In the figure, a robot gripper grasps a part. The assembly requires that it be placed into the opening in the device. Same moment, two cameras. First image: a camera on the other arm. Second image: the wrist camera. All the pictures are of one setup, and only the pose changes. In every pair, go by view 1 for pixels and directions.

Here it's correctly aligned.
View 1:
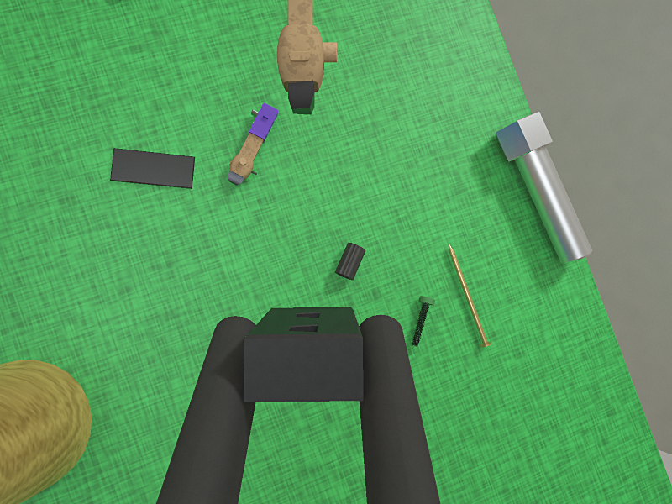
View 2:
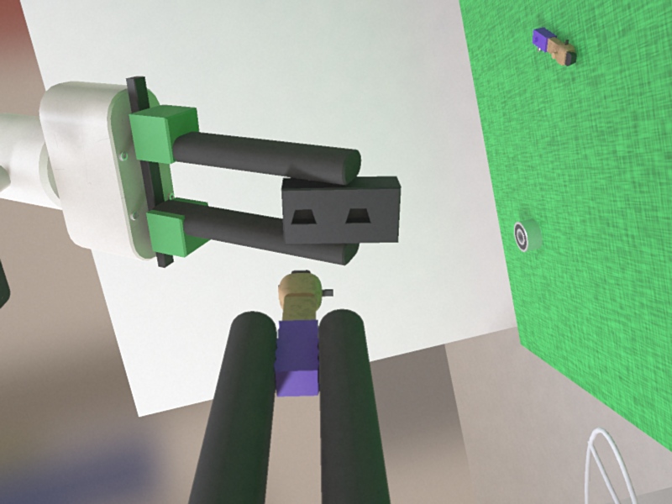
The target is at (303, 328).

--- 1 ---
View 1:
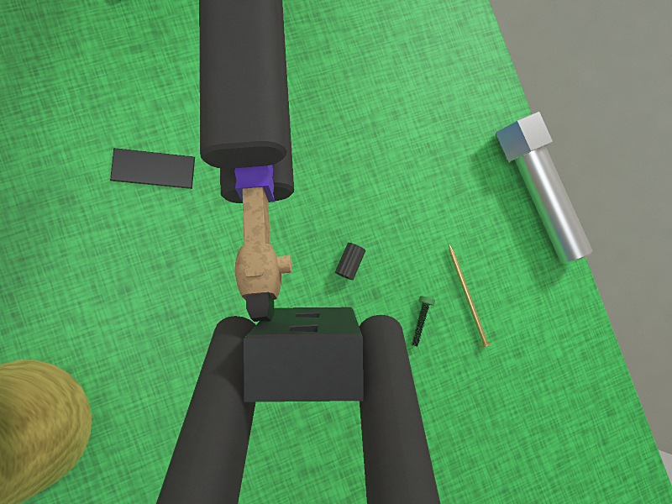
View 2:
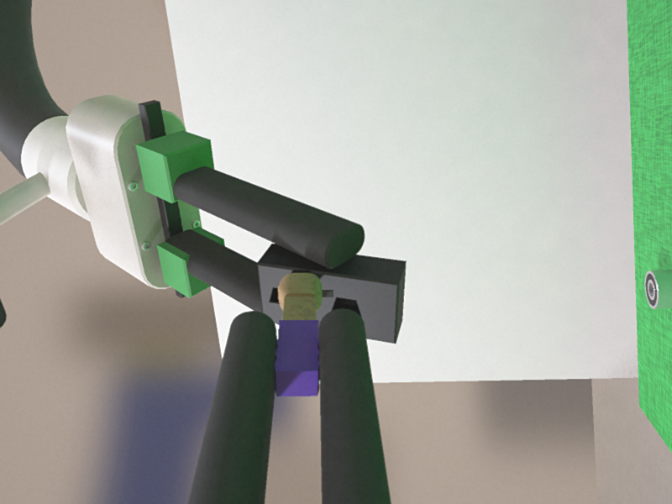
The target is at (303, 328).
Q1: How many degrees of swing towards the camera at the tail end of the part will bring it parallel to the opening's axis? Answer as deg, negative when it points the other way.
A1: 18

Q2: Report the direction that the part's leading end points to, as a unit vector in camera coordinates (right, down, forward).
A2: [0.08, 0.95, -0.30]

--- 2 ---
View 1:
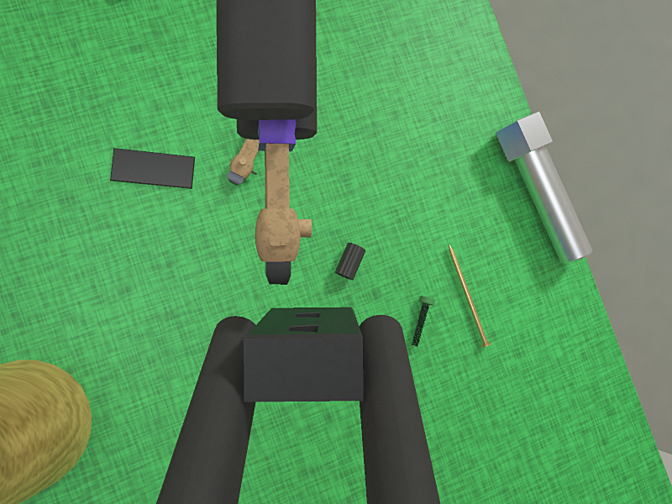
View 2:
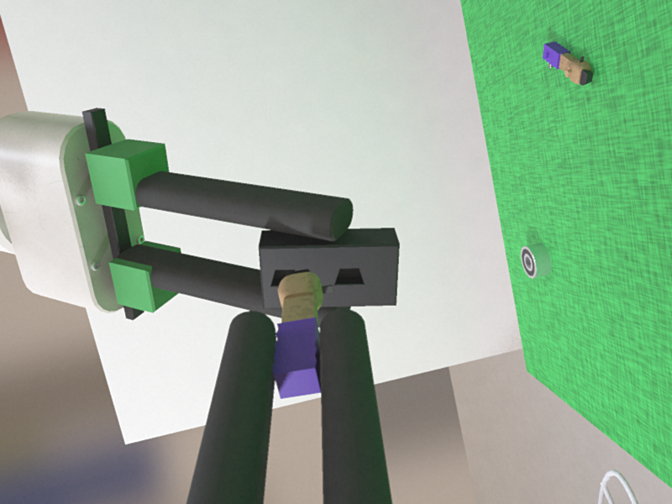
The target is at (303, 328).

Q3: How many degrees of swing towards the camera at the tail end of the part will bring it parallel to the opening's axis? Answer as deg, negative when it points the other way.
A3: 0

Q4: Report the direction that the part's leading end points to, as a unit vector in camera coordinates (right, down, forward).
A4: [0.01, 1.00, 0.01]
